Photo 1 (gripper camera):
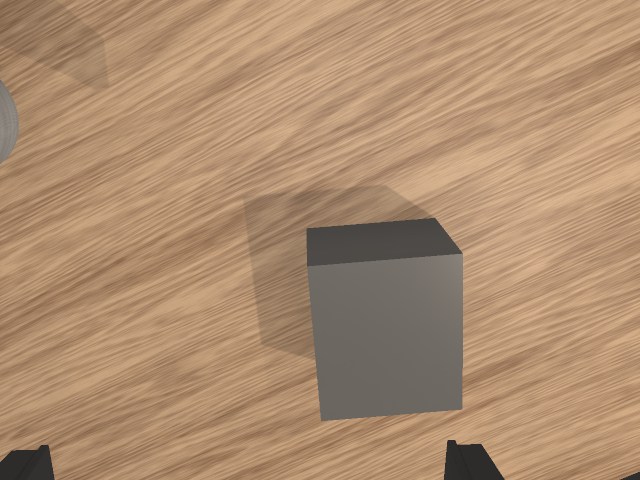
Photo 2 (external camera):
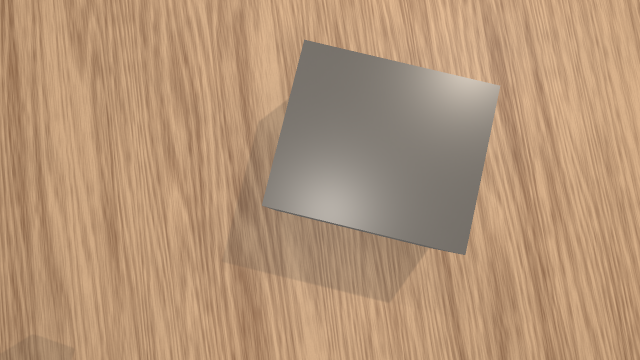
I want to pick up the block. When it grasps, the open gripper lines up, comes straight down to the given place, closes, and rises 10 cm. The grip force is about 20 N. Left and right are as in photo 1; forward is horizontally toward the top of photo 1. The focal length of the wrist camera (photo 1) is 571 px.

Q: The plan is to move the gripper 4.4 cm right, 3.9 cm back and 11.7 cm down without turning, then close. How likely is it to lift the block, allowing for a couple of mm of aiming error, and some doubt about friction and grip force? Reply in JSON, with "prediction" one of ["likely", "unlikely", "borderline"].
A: {"prediction": "unlikely"}

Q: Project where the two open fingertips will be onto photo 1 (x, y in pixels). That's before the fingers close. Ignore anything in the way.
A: (297, 348) and (476, 346)

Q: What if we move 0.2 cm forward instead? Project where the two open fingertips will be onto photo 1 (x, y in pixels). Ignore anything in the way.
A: (53, 468) and (444, 462)

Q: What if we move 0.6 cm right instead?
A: (89, 477) and (477, 471)
